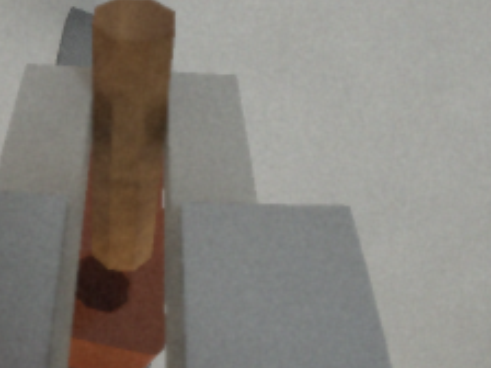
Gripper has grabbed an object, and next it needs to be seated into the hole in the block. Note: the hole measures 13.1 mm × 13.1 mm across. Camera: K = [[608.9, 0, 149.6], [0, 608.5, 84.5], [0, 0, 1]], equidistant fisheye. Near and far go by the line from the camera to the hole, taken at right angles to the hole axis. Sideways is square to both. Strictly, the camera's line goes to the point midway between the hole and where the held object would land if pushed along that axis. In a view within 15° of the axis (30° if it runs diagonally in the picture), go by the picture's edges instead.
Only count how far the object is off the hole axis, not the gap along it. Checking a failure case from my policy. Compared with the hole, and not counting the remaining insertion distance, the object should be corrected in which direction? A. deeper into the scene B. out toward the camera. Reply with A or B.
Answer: B
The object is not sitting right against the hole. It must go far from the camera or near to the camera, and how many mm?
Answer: Near to the camera, by 1.9 mm.
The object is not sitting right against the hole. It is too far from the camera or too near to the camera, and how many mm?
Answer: Too far from the camera, by 1.9 mm.
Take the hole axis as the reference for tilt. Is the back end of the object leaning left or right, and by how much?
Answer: Left, 19°
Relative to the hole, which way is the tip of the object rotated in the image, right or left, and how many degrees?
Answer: Right, 19 degrees
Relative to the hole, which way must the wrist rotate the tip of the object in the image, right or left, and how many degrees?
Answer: Left, 19 degrees
